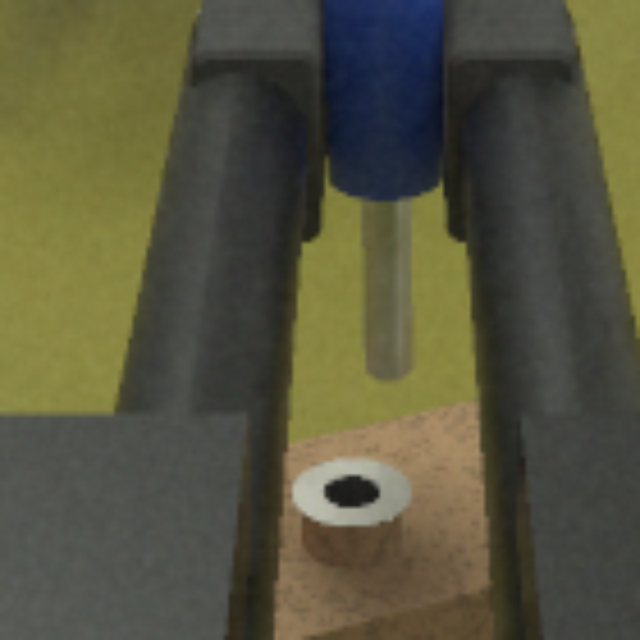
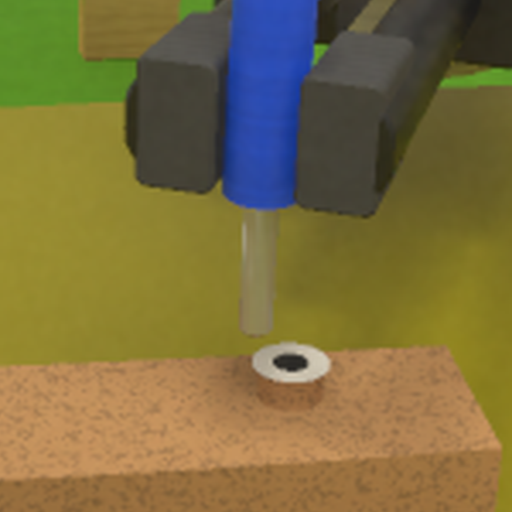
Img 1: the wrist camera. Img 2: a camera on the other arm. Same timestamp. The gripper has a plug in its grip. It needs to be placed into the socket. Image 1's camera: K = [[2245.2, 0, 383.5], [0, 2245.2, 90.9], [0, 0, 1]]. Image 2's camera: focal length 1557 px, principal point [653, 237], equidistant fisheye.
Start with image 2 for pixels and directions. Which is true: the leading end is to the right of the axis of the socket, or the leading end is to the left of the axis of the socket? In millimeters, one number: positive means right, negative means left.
-4.5

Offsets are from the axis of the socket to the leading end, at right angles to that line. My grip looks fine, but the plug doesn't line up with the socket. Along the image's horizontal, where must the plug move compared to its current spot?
To the right of it.

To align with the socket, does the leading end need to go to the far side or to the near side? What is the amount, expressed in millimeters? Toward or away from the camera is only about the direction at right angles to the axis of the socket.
Far side, 5.6 mm

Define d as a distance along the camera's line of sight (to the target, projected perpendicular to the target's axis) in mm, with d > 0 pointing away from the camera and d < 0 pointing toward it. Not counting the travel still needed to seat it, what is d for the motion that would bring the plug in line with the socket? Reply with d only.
5.6

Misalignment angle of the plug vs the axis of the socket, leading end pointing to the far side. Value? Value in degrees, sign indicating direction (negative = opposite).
1

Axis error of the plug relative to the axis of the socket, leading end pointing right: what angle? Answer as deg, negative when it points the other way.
-1

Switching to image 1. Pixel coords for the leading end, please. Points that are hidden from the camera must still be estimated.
[389, 374]

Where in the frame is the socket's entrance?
[351, 492]

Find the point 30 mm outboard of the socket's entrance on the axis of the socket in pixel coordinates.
[349, 158]

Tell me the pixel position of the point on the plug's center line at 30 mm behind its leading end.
[383, 35]

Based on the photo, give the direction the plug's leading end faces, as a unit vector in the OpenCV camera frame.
[0.02, 0.92, 0.38]

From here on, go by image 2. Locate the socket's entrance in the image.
[291, 362]

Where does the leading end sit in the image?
[255, 331]

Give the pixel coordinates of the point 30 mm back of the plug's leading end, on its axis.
[268, 92]

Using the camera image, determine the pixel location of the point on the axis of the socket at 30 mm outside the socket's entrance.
[302, 134]

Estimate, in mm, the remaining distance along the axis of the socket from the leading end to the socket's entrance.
7.2 mm

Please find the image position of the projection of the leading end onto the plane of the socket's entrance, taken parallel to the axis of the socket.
[253, 384]

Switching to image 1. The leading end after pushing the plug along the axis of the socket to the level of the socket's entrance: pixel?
[389, 448]
